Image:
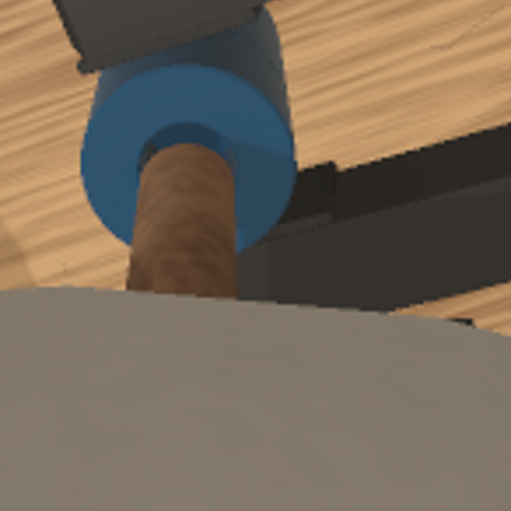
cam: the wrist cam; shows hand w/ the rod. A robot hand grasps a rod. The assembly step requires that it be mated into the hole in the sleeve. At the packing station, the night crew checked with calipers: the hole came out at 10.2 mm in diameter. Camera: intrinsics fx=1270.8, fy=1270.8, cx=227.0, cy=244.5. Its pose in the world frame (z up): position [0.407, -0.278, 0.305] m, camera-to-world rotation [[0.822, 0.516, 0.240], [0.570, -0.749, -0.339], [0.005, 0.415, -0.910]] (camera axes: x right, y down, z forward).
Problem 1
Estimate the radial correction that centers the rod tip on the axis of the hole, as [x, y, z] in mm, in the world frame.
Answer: [0.1, 0.0, 0.0]
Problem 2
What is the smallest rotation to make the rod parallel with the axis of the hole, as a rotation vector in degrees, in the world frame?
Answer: [0, 0, 0]
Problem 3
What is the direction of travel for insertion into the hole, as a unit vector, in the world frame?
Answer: [-0.03, 0.03, -1.00]
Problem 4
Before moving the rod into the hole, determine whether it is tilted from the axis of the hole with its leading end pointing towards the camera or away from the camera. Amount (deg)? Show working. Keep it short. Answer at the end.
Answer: Leading end at (187, 187)
20 mm back along its center line: (182, 279)
If it were straight, that would be at (182, 279)
The difference has a component of 0.6 px away from the camera
At about 9.7 px/mm, that's 0.6 / 9.7 = 0.1 mm
Its tail end leans asin(0.1 / 20) = 0° that way
Answer: 0°
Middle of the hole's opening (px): (188, 169)
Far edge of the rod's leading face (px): (185, 229)
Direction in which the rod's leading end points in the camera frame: [-0.01, -0.46, 0.89]
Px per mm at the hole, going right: 9.3
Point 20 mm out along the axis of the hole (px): (184, 255)
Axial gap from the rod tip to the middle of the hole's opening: 4.8 mm
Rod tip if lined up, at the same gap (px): (187, 187)
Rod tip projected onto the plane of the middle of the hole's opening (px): (188, 169)
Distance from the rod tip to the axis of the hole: 0.1 mm
